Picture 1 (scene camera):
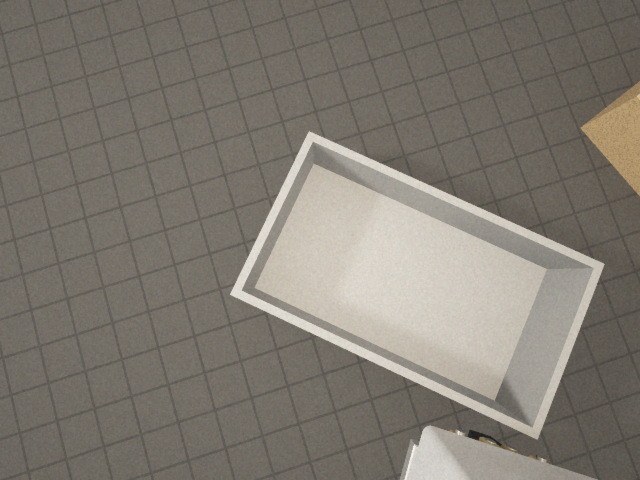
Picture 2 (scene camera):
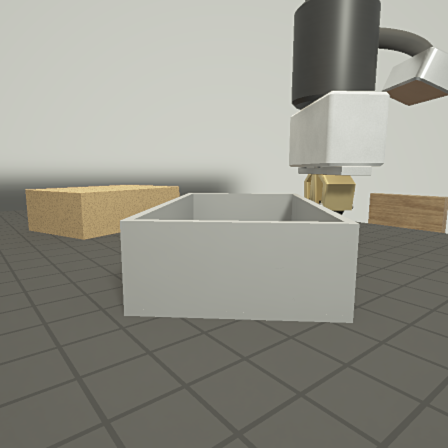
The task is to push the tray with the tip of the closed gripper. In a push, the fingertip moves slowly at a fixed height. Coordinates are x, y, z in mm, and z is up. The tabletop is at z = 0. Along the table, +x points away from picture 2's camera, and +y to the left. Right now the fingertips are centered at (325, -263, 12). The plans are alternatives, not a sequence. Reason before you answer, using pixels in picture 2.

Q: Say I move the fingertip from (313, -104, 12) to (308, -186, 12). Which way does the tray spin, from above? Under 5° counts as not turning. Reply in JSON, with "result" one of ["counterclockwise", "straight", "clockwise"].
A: Center of mass: (240, 242)
Path: (124, 229) to (230, 230)
Looking along the push, its line passes 49 mm left of the center of mass.
Pushing on the left turns it clockwise.
Answer: {"result": "clockwise"}

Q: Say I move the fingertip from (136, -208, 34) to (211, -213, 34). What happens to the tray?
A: Center of mass: (240, 242)
Path: (331, 268) to (291, 222)
Looking along the push, its line passes 25 mm right of the center of mass.
Pushing on the right turns it counterclockwise.
Answer: It slides, and turns counterclockwise by about 10° (seen from above).

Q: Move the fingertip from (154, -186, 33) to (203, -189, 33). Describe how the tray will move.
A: Center of mass: (240, 242)
Path: (238, 251) to (241, 225)
Looking along the push, its line passes 1 mm right of the center of mass.
That leaves almost no lever to turn it.
Answer: It slides along with almost no turn.
